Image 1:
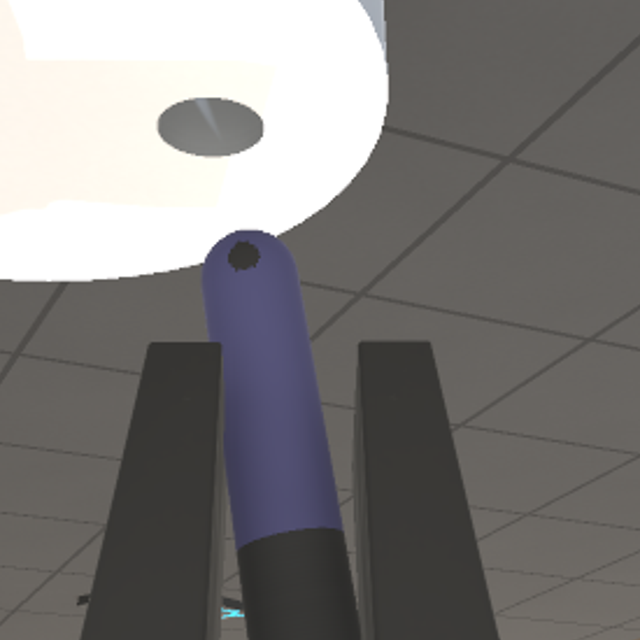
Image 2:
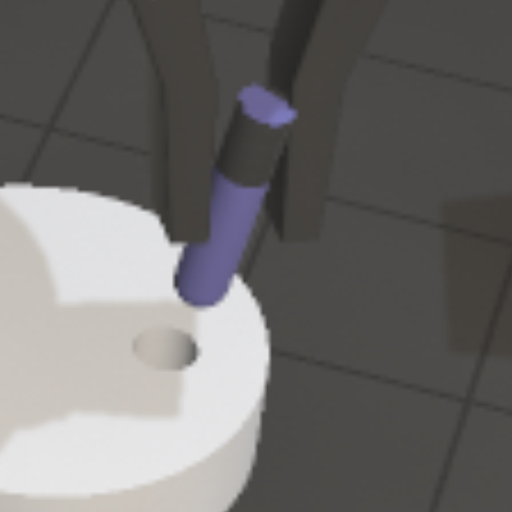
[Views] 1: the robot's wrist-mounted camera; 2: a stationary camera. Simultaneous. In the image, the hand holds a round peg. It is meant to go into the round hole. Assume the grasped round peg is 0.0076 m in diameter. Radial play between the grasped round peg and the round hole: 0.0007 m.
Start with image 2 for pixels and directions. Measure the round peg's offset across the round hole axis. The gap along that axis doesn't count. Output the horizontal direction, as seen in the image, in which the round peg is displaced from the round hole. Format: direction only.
right
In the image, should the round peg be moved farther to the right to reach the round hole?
No
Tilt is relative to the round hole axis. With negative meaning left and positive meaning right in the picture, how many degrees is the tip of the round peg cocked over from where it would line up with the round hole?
-9°
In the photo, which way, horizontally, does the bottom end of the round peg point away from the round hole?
Left
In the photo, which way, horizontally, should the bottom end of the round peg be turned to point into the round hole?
Right
